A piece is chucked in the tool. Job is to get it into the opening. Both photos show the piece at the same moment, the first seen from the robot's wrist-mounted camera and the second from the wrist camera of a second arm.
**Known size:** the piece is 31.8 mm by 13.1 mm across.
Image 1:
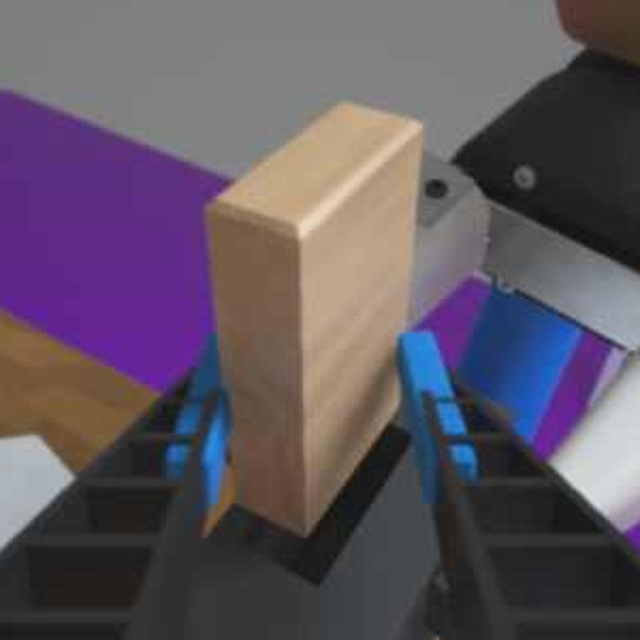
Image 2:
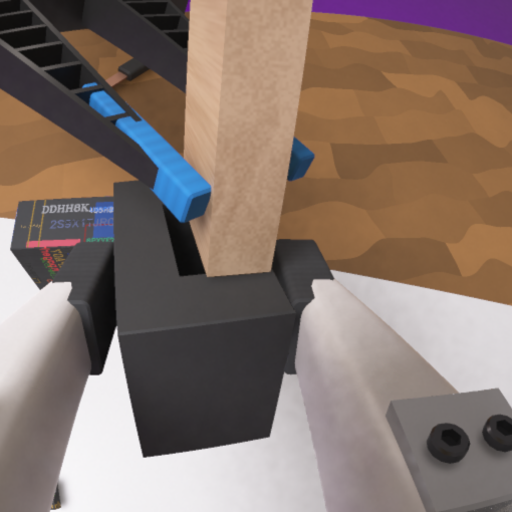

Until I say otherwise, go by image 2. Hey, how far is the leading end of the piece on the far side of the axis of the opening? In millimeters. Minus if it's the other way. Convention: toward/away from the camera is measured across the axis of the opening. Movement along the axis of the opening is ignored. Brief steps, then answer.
Image 2: tip at (221, 235), opening at (199, 232)
Image 1: tip at (321, 455), opening at (332, 485)
Let g be the gap along the axis, d the offset away from image 2's camera, and s the offset to the right in image 2
s ≈ 5.0 mm
In image 2 it looks -0.5 mm out along the axis: 0.86 g + 0.5 d - 0.01 s = -0.5
In image 1 it looks 4.9 mm out along the axis: 0.58 g - 0.62 d + 0.53 s = 4.9
Solving: g = 1.0 mm, d = -2.7 mm
Final answer: -2.7
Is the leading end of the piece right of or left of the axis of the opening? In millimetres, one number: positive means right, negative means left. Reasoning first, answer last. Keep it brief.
Tip at (221, 235), opening at (199, 232)
Gap along the axis ≈ 1.0 mm
Pushed straight in, it lands at (220, 238)
Its miss has a component of 21.4 px right
Scale that way ≈ 4.31 px/mm
Offset = 21.4 / 4.31 = 5.0 mm
Final answer: 5.0
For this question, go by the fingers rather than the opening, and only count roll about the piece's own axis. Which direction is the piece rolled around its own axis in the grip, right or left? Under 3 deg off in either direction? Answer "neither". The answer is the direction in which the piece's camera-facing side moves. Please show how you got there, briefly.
Across its tip, its midline runs from (197, 236) to (244, 233)
Square in the fingers, that would run from (202, 243) to (238, 227)
So it's rolled about 31° left
Final answer: Left
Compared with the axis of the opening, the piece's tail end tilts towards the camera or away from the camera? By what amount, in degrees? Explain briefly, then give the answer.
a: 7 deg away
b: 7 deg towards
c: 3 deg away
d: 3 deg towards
If it were straight, the piece would be seen about 60° from end-on
It's seen about 57° from end-on
Its tail end leans 60 - 57 = 3° towards the camera, so its tip points away from the camera
Final answer: d
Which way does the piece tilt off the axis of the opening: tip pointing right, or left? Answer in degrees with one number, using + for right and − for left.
-3
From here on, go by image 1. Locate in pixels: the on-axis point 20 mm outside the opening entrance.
(335, 405)
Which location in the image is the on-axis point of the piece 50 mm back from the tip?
(322, 200)
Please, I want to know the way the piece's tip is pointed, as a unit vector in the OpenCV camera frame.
[0.00, 0.78, 0.62]
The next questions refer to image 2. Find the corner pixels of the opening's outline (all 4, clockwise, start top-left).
(161, 204), (214, 200), (248, 269), (179, 276)
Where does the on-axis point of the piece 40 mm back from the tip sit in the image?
(236, 57)
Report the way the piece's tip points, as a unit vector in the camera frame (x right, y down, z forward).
[-0.06, 0.76, 0.64]
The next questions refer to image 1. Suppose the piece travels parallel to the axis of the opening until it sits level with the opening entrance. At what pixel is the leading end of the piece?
(321, 459)
